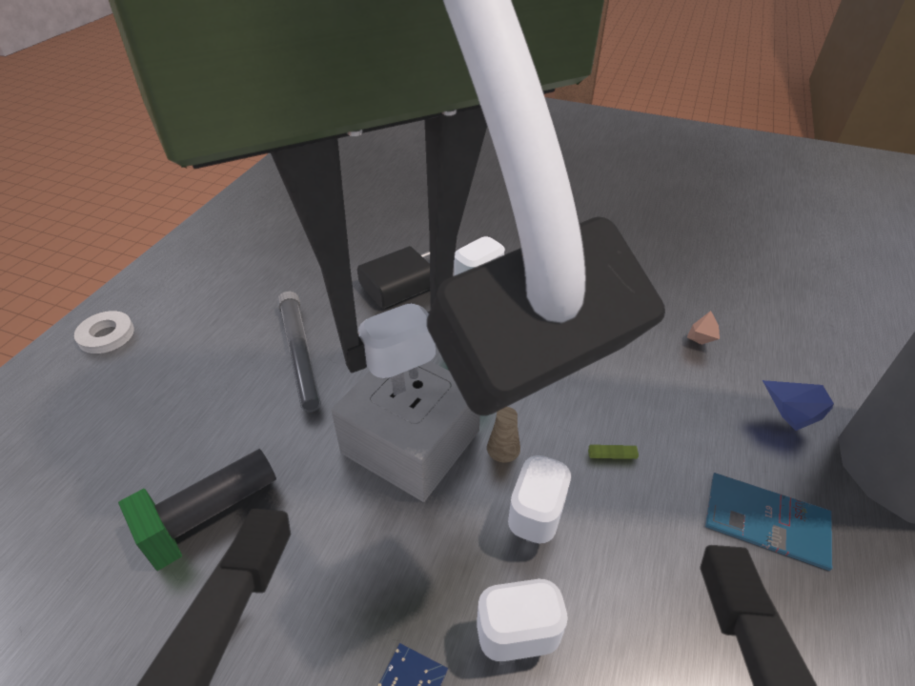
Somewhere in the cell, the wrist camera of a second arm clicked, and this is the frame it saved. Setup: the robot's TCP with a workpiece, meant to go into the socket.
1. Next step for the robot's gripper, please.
Swing the workpiece's rear end 2 degrees right, pivoting on its tip. Turn it 29 degrees counterclockwise, as seen from its rear end. Move the workpiece 3.5 mm right and 1.0 mm away from the camera. Then guide it straight in.
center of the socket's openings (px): (411,391)
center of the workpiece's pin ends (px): (403,380)
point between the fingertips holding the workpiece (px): (397,351)
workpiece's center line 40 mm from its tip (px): (395,322)
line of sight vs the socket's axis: 41 degrees
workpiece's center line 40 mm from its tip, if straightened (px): (398,323)
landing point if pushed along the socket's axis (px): (404,393)
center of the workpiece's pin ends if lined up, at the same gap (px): (410,378)
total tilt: 2 degrees
